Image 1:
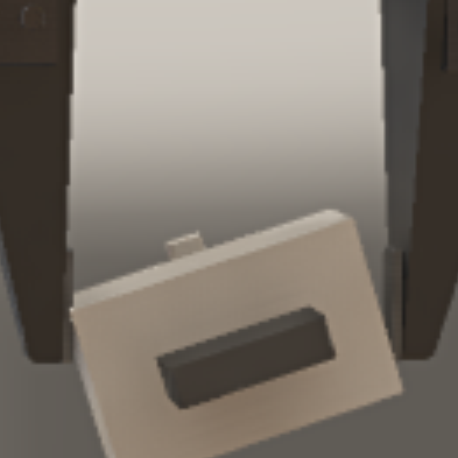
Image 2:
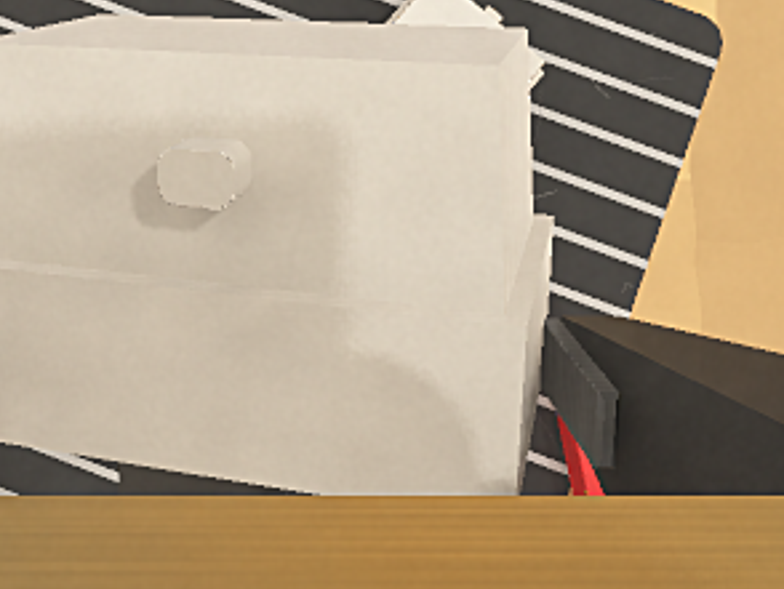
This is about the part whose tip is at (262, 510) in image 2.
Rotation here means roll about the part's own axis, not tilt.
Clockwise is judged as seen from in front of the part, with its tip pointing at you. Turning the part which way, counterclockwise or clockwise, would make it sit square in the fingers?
Clockwise
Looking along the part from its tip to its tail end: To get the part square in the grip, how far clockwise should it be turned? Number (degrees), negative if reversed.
18.0
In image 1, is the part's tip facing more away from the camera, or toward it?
Toward
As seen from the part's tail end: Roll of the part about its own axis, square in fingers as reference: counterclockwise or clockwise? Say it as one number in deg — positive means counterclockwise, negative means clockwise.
-18.0
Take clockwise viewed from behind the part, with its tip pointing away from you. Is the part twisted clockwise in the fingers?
Yes
